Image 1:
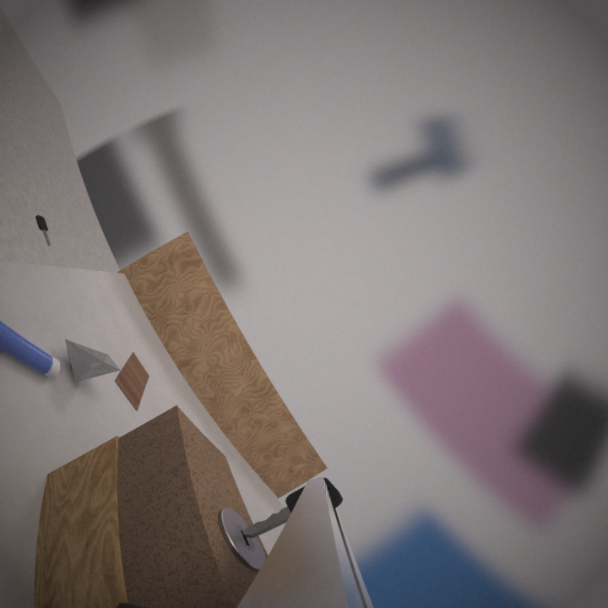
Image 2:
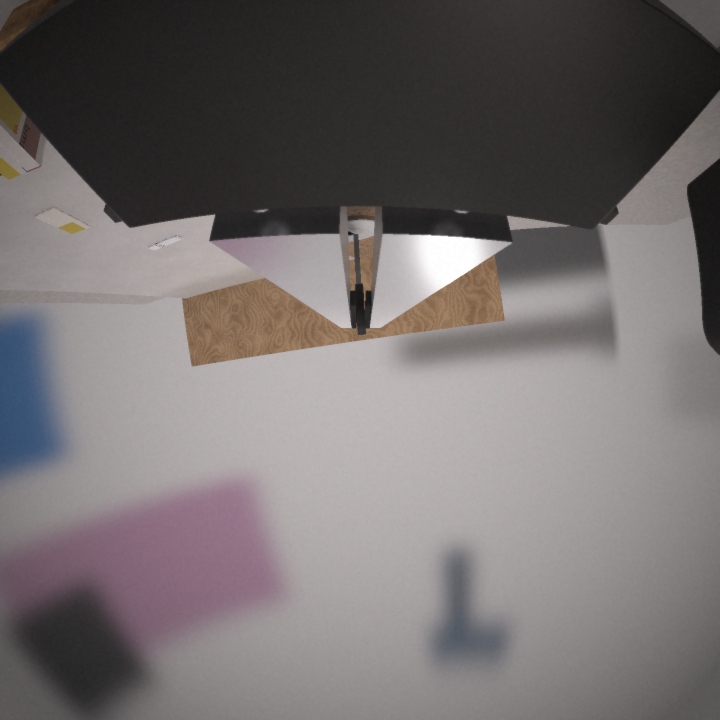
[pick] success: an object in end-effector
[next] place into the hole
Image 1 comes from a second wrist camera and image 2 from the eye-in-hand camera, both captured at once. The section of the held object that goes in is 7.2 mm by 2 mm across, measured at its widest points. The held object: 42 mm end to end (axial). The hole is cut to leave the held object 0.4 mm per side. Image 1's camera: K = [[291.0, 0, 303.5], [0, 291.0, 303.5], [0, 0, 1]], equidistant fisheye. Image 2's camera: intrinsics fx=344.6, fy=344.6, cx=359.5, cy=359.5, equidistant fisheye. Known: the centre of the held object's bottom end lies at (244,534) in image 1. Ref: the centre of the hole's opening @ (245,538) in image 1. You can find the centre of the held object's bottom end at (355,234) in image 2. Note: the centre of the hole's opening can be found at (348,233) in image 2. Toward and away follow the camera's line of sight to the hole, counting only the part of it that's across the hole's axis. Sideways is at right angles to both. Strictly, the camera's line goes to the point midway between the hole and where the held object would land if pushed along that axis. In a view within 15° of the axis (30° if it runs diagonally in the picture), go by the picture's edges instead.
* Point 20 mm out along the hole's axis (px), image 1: (286,516)
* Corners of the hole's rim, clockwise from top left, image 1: (240,529), (243,531), (250,546), (246,545)
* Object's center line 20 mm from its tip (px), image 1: (287,513)
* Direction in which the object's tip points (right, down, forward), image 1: [-0.86, 0.40, -0.31]
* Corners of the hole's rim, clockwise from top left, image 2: (340,232), (346,230), (355,233), (349,235)
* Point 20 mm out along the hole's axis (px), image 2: (355,278)
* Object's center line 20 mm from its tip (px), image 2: (358,281)
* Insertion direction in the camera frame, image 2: [-0.15, -0.99, -0.08]
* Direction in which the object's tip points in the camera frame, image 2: [-0.06, -0.99, -0.13]
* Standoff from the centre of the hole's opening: 1.6 mm
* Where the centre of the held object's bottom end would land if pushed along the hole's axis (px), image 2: (355,231)
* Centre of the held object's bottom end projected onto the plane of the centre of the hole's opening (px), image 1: (241,535)

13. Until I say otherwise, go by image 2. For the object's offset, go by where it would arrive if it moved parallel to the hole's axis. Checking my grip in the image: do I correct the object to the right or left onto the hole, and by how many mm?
Left, 3.0 mm

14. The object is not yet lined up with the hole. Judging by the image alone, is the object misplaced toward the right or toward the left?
Toward the right

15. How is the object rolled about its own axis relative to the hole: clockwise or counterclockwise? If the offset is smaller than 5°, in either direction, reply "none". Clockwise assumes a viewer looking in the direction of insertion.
Clockwise

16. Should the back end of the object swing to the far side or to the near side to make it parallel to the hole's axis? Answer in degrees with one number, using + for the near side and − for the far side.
2

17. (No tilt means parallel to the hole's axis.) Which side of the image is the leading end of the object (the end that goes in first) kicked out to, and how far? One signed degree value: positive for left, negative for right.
-5°

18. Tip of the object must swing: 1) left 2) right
1
